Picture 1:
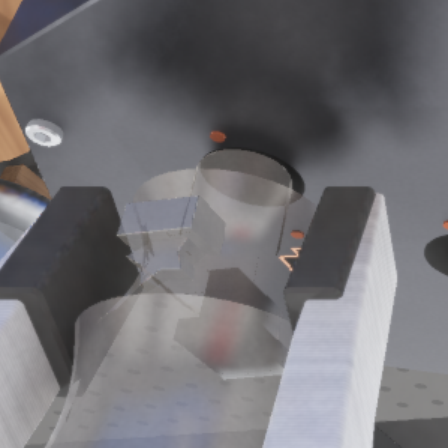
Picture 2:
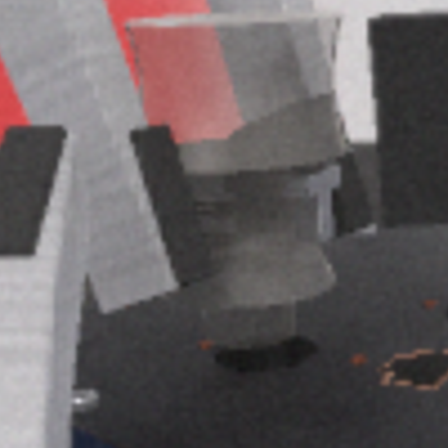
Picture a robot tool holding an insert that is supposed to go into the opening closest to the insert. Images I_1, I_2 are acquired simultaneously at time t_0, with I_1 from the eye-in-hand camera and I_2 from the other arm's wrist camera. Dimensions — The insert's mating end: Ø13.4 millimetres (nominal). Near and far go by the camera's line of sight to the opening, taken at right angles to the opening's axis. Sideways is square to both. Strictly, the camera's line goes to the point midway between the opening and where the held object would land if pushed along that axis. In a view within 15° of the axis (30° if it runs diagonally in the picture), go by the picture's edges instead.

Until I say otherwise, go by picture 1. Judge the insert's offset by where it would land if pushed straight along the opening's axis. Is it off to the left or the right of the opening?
left

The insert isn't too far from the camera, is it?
No, it isn't.

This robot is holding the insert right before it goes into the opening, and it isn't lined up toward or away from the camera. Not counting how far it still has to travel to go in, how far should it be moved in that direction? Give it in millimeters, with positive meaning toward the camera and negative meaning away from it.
-3.5 mm

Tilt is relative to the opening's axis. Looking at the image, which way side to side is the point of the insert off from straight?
Left
